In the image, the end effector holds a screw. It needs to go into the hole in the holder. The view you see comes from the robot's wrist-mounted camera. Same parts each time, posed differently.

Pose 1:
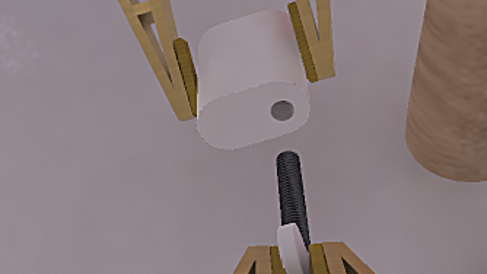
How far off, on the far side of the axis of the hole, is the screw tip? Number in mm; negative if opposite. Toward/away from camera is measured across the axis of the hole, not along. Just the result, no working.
0.0
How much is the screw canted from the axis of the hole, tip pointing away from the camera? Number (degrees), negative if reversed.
0
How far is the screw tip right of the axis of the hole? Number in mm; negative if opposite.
0.0
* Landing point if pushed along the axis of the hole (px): x=282, y=110
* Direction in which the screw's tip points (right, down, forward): [-0.03, -0.60, 0.80]

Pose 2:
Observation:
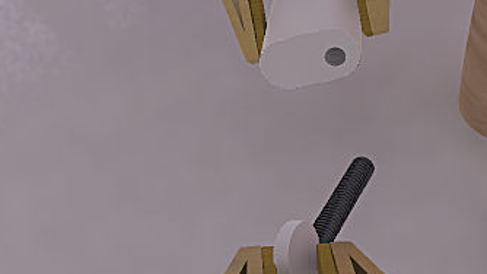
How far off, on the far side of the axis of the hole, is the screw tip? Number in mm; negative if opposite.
-4.0
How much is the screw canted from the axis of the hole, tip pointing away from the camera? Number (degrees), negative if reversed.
0
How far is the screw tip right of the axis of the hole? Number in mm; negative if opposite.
7.8
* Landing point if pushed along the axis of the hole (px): x=368, y=43
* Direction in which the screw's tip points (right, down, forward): [0.41, -0.56, 0.72]

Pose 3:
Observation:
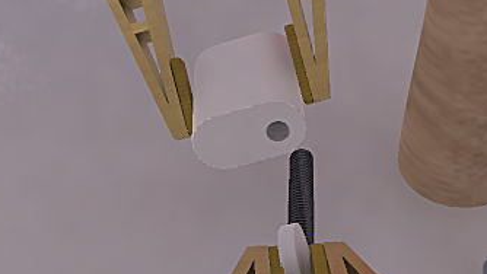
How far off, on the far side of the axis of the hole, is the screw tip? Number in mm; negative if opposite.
-3.6
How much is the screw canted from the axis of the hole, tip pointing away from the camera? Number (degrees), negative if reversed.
-2
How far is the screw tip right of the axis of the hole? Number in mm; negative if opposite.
4.3
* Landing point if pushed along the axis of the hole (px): x=295, y=115
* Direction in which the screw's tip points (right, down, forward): [0.05, -0.62, 0.79]
